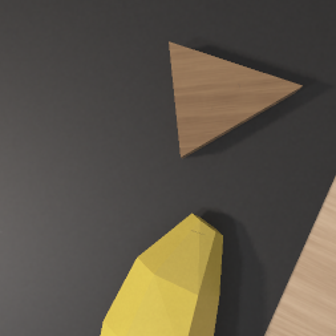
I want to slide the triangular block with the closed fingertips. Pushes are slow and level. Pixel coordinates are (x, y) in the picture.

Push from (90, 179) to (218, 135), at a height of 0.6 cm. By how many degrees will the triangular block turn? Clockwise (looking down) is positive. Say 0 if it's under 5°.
-46
